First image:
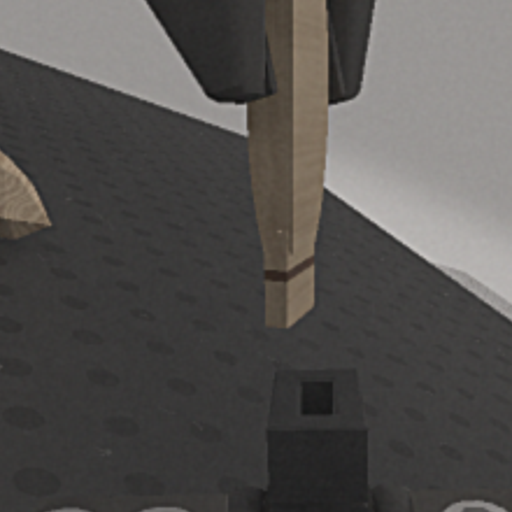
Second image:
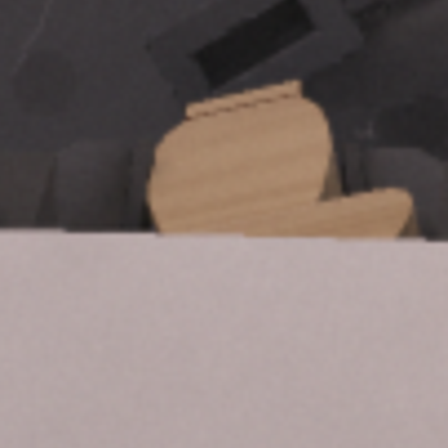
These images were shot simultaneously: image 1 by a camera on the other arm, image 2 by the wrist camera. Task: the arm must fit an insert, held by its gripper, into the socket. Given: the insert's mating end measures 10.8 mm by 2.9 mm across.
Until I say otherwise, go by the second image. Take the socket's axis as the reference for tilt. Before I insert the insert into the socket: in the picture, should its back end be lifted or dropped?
Dropped

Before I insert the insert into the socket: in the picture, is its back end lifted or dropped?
Lifted

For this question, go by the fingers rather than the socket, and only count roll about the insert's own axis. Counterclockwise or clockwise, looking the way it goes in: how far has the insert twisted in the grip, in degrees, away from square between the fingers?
counterclockwise, 14 degrees

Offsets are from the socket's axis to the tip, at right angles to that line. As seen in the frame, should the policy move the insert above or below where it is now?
Above

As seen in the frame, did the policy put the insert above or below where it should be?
Below

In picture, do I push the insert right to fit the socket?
Yes

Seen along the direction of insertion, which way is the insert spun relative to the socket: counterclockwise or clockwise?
It's spun clockwise.
